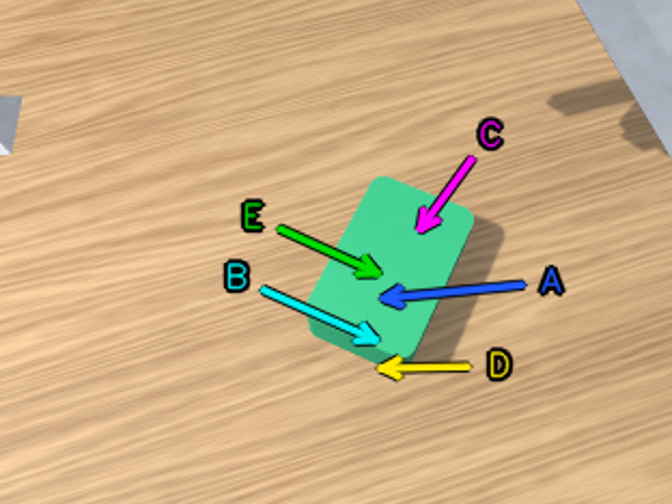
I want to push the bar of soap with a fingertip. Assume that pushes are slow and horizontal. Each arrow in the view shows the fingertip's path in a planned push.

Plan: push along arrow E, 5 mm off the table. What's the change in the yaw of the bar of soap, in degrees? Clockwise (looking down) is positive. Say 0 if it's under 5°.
0
